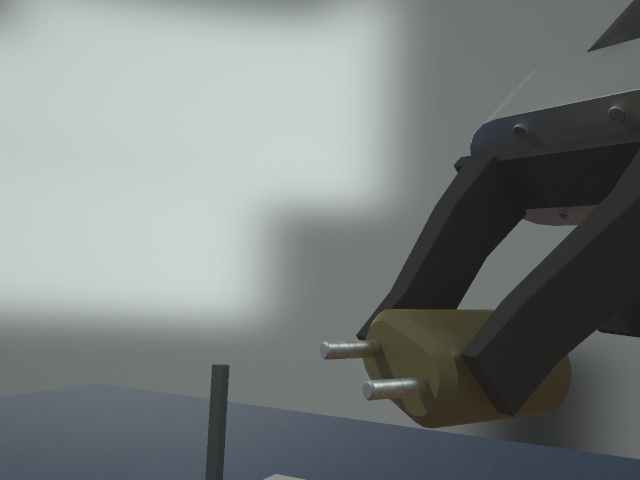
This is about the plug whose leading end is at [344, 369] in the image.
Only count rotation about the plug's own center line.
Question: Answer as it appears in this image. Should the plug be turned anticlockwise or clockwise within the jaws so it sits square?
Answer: Anticlockwise
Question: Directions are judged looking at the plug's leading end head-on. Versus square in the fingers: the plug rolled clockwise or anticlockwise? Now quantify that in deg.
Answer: Clockwise, 20 degrees
